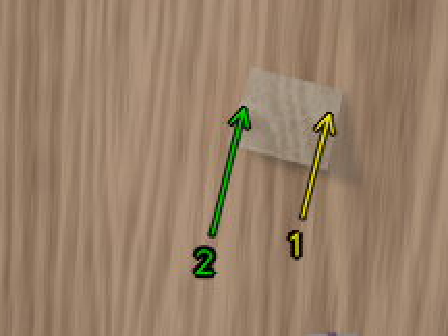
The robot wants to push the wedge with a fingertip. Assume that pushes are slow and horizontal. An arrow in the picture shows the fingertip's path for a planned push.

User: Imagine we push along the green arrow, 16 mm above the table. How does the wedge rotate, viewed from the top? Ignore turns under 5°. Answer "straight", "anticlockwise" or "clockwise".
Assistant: clockwise
